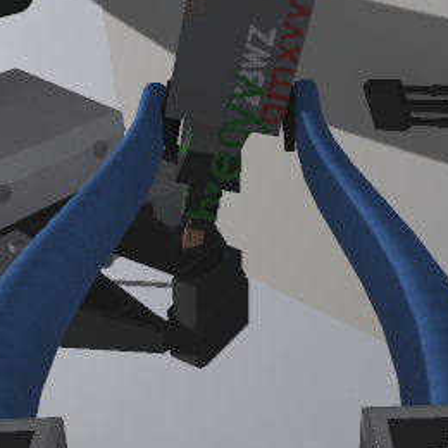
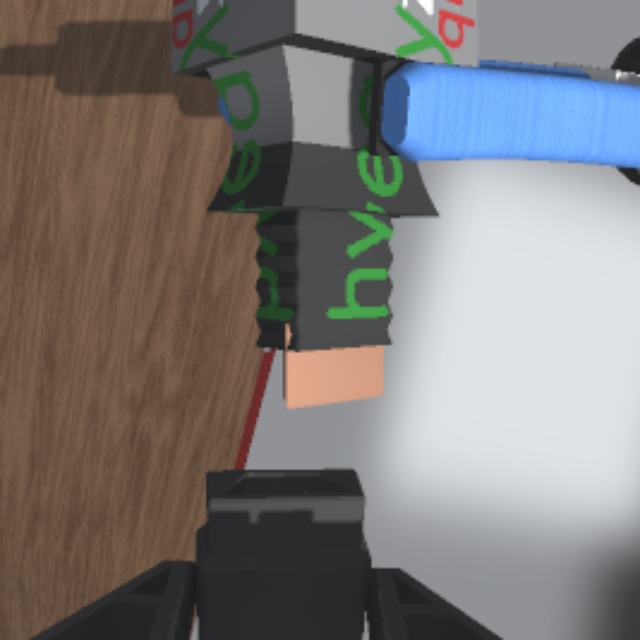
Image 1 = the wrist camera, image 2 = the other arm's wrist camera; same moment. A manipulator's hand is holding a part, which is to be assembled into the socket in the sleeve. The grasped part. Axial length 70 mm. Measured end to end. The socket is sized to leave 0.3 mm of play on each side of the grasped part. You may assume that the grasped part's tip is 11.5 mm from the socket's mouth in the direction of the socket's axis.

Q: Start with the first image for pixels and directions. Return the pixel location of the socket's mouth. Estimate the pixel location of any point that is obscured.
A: (207, 263)
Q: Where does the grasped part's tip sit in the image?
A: (193, 230)
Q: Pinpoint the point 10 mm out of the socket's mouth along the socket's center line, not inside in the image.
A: (206, 228)
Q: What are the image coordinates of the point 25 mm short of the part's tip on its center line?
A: (212, 144)
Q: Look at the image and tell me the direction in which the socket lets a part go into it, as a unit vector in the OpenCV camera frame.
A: [0.00, 0.92, 0.40]
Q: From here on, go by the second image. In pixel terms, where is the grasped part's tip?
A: (324, 400)
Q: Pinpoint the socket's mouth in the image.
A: (284, 483)
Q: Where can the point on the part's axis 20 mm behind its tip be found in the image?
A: (325, 230)
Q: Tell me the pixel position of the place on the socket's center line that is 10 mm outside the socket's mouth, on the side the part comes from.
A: (287, 410)
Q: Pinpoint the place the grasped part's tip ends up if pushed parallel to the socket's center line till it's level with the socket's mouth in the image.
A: (319, 484)
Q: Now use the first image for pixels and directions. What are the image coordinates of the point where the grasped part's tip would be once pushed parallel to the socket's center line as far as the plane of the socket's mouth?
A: (195, 271)
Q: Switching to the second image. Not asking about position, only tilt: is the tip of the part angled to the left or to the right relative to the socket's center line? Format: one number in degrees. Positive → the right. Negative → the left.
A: 2.4
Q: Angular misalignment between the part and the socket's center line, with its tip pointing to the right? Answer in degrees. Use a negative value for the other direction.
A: 2.4
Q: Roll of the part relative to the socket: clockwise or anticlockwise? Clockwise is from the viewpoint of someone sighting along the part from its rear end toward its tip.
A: Anticlockwise
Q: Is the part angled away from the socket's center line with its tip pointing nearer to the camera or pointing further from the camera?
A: Nearer
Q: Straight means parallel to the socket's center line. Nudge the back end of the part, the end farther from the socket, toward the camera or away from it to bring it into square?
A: Toward the camera
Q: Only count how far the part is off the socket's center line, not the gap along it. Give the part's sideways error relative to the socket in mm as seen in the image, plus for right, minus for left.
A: +4 mm
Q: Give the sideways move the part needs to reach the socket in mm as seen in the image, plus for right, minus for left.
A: -4 mm
